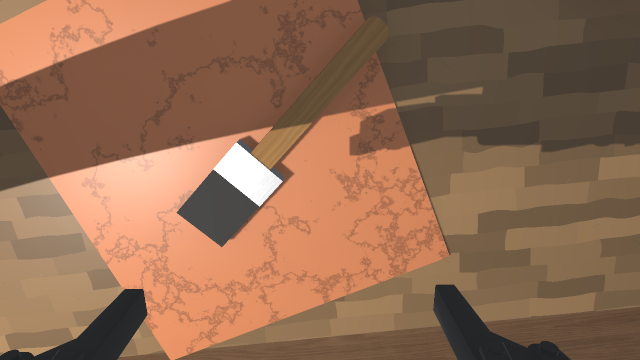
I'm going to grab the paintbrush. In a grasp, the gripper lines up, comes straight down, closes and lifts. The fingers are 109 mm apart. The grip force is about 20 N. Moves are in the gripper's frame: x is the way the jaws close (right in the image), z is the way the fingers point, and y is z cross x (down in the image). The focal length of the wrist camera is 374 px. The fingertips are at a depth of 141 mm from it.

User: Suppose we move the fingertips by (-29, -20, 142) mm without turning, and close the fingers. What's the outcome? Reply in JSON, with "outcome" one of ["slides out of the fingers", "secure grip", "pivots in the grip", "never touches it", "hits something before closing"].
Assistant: {"outcome": "secure grip"}

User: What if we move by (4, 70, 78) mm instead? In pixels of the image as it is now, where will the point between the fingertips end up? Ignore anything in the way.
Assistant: (307, 322)
